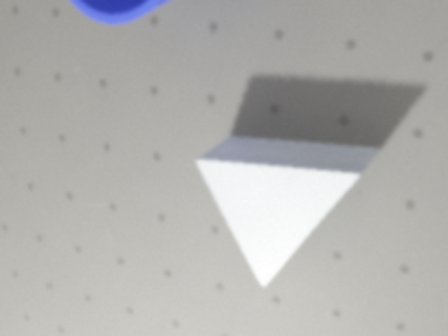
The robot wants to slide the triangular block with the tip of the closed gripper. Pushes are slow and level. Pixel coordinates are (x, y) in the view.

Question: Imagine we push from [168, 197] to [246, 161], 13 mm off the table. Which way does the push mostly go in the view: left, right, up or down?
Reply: right

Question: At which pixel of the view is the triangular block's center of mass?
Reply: [283, 194]

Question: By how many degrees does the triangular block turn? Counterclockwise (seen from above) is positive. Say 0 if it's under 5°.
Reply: -24
